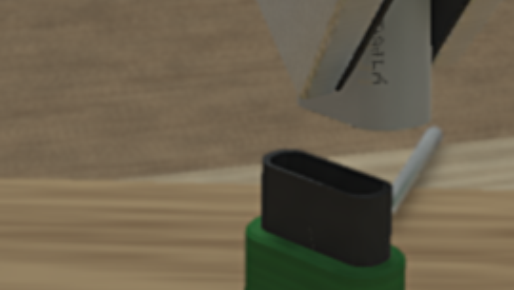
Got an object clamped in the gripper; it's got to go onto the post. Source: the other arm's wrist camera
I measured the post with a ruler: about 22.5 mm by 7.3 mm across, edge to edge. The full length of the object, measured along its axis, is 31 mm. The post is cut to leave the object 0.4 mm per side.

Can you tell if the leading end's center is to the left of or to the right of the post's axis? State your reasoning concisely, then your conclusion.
Leading end at (362, 113), post at (326, 172)
Gap along the axis ≈ 10.4 mm
Pushed straight on, it lands at (360, 183)
Its miss has a component of 34.4 px to the right
Scale that way ≈ 7.13 px/mm
Offset = 34.4 / 7.13 = 4.8 mm
Final answer: right
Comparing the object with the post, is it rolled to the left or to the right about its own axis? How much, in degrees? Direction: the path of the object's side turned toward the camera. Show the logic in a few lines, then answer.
Across its leading end, its midline runs from (327, 118) to (396, 107)
Matched to the post, that would run from (335, 120) to (388, 106)
So it's rolled about 19° to the left
Final answer: left, 19°
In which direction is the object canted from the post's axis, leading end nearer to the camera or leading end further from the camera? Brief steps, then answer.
Leading end at (362, 113)
10 mm back along its center line: (361, 42)
If it were straight, that would be at (364, 45)
The difference has a component of 3.7 px further from the camera
At about 2.36 px/mm, that's 3.7 / 2.36 = 1.6 mm
Its top leans asin(1.6 / 10) = 9° that way, so its leading end points nearer to the camera
Final answer: nearer
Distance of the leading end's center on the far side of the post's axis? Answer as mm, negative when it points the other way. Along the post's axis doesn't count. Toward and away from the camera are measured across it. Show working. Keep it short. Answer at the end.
Leading end at (362, 113), post at (326, 172)
Gap along the axis ≈ 10.4 mm
Pushed straight on, it lands at (360, 183)
Its miss has a component of 10.8 px nearer to the camera
Scale that way ≈ 2.86 px/mm
Offset = 10.8 / 2.86 = 3.8 mm
Final answer: -3.8
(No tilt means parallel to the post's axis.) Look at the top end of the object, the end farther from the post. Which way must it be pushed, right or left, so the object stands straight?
Right
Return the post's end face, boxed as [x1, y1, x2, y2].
[262, 148, 392, 198]
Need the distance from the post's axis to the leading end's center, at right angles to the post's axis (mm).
6.1 mm
